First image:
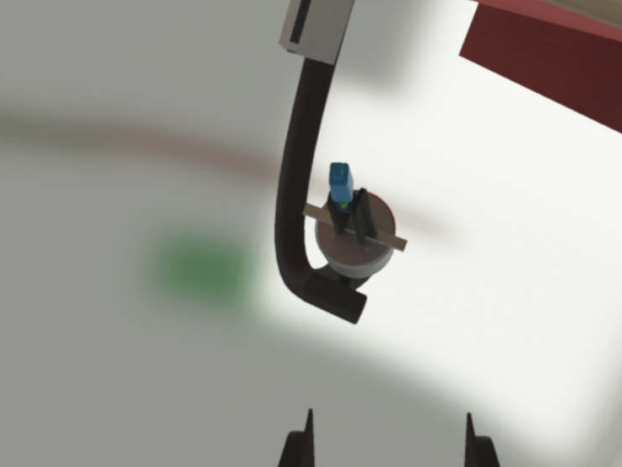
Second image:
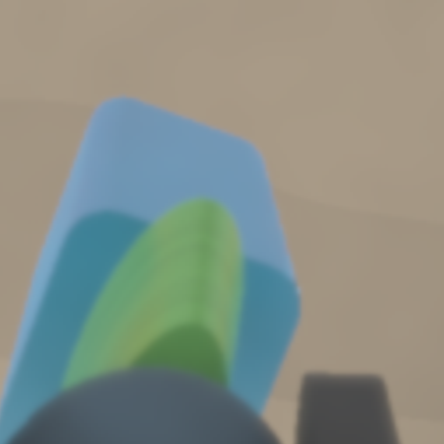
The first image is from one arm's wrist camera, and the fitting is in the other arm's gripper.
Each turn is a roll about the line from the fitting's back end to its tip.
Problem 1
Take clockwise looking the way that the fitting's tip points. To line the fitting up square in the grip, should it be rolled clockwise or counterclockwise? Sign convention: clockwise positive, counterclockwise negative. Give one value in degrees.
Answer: -18
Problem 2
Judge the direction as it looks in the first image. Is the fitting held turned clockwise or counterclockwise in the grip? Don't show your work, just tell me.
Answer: counterclockwise
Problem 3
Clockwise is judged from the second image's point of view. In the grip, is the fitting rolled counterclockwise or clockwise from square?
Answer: clockwise
